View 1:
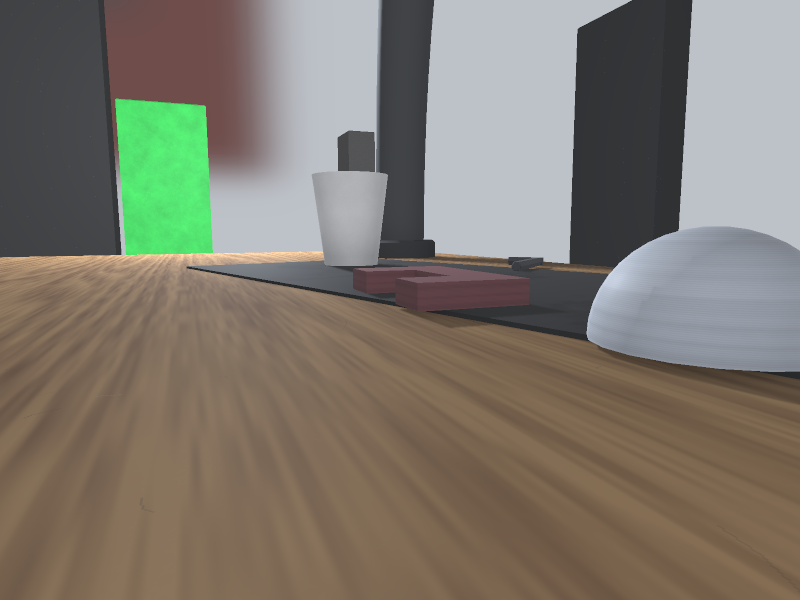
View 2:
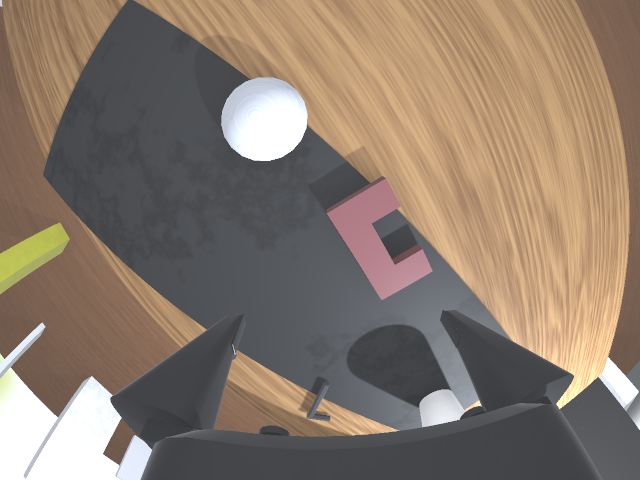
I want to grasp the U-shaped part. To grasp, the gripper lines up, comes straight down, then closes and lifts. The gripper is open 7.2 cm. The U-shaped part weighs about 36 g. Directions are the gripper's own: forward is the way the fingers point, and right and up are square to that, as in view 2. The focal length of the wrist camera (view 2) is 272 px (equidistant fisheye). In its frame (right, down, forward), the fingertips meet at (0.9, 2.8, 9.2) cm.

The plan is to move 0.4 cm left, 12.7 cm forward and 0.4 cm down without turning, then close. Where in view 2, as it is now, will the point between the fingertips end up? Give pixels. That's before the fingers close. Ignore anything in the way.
(325, 222)

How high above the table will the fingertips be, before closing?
0.2 cm

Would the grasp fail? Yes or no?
Yes

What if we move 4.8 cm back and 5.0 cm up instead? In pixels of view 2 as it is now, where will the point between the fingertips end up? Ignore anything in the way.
(408, 230)

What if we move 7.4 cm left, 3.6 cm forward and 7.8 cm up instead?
(170, 108)

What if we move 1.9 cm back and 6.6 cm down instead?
(340, 451)

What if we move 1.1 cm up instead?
(348, 295)

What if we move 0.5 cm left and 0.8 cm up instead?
(332, 302)

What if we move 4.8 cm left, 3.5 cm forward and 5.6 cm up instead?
(227, 152)

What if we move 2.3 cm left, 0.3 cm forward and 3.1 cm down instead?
(287, 371)

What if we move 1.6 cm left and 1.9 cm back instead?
(298, 359)
